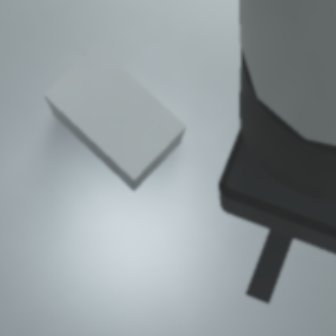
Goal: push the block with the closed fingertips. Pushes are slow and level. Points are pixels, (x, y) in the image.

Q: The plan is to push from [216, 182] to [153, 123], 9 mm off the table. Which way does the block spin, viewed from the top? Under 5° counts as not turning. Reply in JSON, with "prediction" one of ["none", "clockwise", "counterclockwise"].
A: {"prediction": "counterclockwise"}
